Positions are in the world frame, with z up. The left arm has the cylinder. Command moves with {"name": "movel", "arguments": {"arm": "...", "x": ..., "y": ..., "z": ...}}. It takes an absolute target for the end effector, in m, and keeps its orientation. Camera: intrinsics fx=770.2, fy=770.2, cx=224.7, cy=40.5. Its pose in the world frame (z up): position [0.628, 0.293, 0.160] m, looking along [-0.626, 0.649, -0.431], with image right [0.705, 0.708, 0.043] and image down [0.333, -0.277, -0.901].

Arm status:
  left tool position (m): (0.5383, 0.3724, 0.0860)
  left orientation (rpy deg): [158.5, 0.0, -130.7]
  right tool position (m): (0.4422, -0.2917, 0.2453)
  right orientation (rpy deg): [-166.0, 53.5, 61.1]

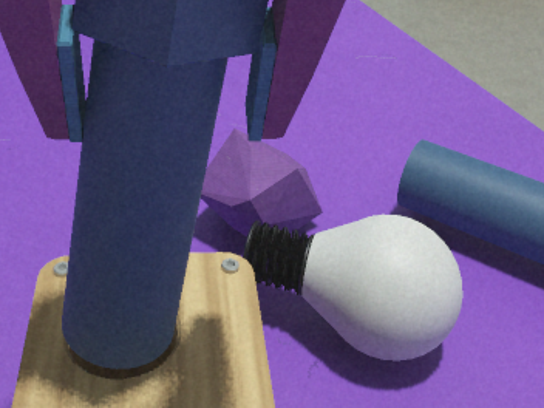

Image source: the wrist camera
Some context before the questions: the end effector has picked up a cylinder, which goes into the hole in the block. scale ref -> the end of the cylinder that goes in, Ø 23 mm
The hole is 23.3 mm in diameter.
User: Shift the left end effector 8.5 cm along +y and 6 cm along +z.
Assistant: {"name": "movel", "arguments": {"arm": "left", "x": 0.5383, "y": 0.4574, "z": 0.1460}}

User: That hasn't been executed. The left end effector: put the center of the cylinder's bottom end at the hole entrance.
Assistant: {"name": "movel", "arguments": {"arm": "left", "x": 0.5357, "y": 0.3754, "z": 0.0797}}

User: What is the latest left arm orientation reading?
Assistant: [158.5, 0.0, -130.7]
